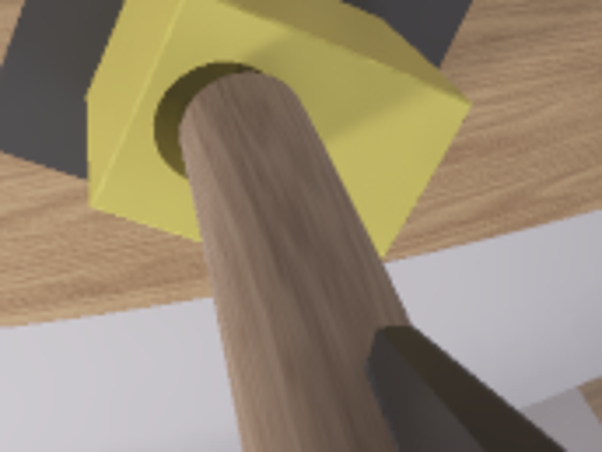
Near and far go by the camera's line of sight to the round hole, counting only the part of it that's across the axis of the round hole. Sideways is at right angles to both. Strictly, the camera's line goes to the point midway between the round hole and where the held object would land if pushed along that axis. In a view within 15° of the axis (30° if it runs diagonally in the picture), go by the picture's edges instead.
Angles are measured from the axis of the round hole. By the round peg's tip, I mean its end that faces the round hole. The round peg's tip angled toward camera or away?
toward
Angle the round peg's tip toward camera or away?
away
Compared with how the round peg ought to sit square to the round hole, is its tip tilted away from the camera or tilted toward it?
Toward it
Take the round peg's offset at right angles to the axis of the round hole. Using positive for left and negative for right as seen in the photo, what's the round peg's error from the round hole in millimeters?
-4.8 mm
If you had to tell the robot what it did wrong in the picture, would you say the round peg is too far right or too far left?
I'd say it's too far right.
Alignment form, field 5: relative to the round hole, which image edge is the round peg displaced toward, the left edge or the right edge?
Right edge
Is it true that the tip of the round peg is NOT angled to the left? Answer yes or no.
yes
